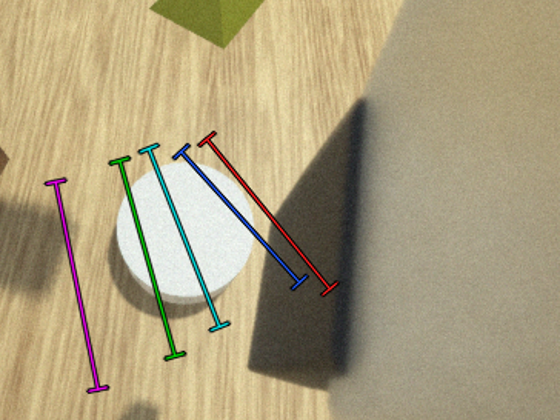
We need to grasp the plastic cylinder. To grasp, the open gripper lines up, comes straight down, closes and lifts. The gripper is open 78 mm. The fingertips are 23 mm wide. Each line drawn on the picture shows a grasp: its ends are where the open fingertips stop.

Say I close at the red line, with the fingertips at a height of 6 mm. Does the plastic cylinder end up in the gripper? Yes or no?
No
